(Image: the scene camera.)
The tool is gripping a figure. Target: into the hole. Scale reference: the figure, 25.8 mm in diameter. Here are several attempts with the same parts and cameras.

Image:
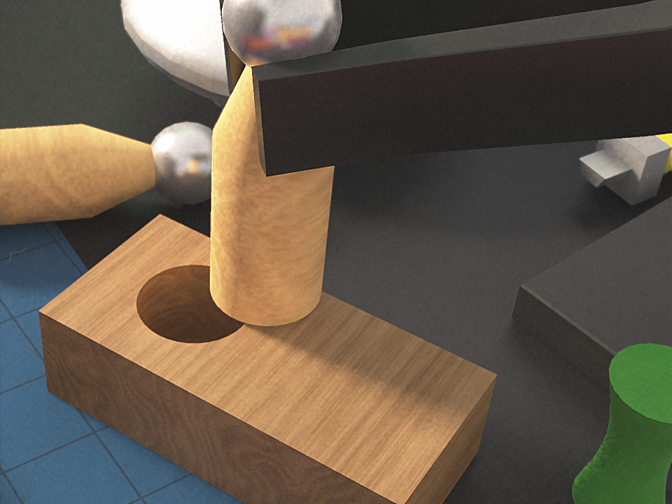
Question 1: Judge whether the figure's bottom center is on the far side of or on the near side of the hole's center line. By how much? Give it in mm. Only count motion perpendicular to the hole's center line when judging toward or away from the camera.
Far side, 5 mm
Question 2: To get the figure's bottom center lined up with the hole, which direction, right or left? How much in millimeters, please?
Left, 16 mm

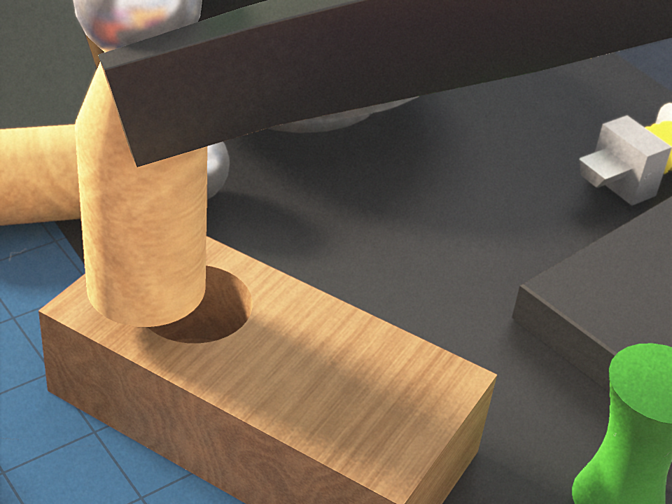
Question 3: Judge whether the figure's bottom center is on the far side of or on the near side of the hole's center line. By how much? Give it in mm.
Near side, 3 mm
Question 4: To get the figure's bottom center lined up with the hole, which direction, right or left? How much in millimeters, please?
Right, 11 mm

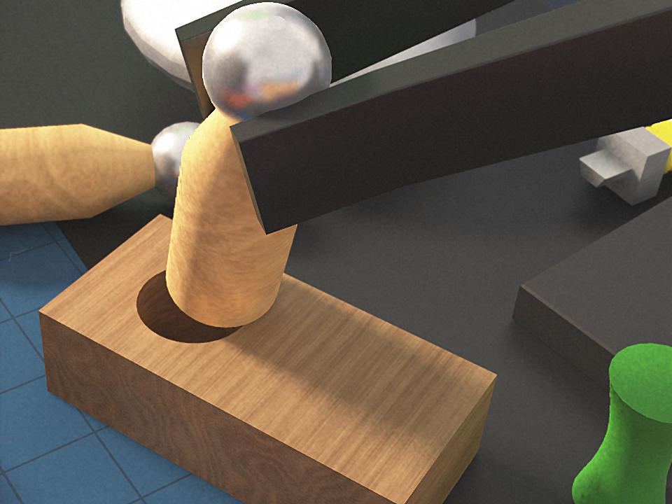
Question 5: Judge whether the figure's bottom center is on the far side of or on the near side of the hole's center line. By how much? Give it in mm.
Far side, 4 mm
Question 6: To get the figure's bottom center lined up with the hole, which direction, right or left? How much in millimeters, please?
Left, 6 mm

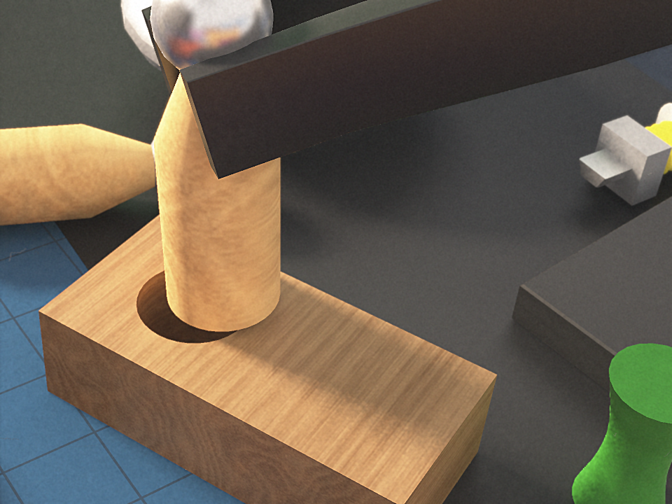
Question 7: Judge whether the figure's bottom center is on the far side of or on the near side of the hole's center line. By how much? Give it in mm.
Far side, 2 mm
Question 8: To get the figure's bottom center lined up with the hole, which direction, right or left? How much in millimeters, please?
Left, 7 mm

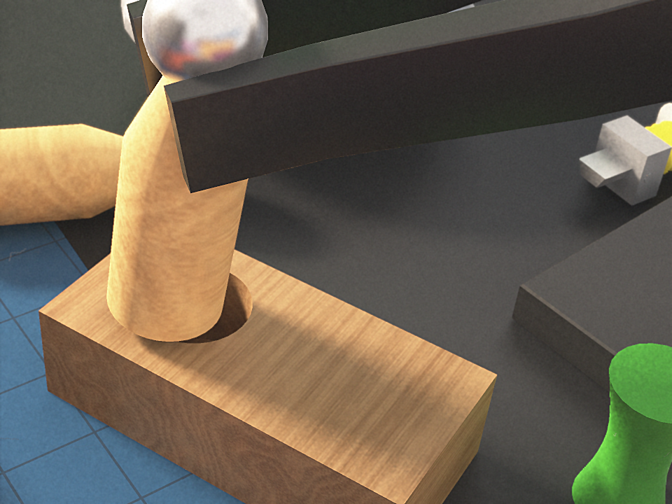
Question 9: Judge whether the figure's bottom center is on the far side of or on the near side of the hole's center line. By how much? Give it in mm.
Near side, 2 mm
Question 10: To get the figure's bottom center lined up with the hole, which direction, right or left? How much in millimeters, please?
Right, 7 mm
